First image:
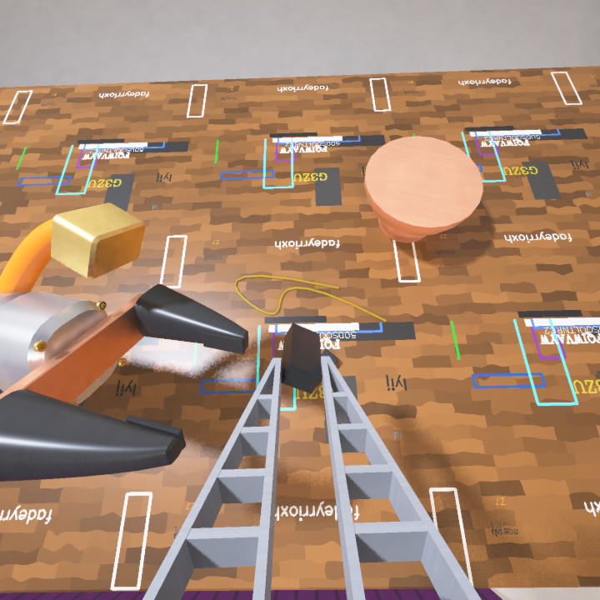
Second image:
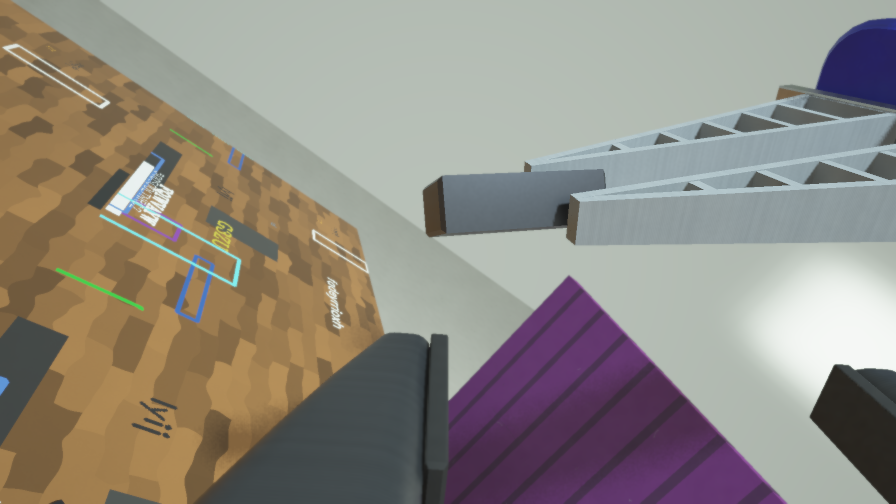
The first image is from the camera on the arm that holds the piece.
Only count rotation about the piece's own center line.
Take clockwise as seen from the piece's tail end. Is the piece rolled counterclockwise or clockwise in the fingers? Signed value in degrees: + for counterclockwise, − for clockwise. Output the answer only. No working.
-28

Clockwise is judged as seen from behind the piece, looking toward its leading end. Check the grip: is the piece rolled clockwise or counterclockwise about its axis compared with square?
Clockwise
